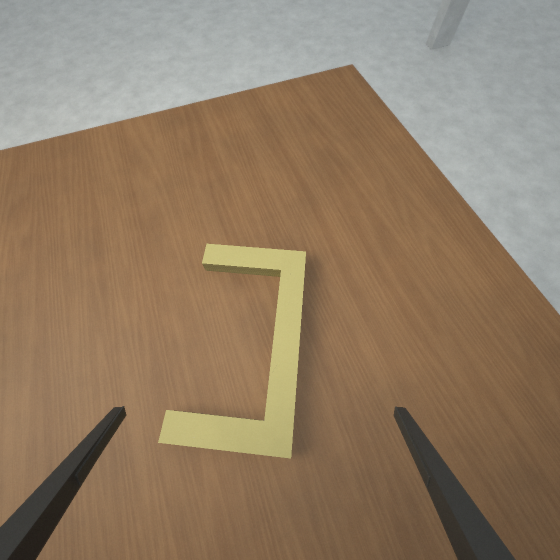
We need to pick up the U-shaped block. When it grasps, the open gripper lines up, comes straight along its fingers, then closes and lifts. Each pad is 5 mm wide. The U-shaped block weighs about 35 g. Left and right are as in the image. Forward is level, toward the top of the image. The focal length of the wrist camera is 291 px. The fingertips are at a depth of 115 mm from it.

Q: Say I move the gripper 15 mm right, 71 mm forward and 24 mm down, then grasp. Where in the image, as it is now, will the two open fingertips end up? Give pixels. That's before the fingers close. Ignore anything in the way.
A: (199, 275) and (384, 274)

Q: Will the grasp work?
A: No.
